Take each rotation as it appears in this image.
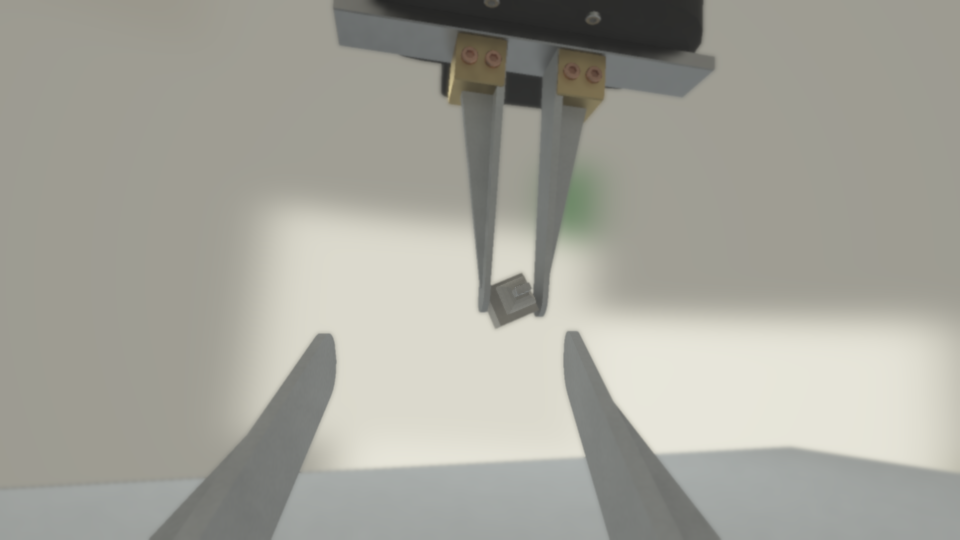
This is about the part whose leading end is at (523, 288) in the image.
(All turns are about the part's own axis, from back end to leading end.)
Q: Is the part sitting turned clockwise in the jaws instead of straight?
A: no
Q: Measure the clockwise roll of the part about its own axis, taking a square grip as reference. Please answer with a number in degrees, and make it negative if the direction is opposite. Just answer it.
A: -27
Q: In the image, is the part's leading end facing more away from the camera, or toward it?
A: toward
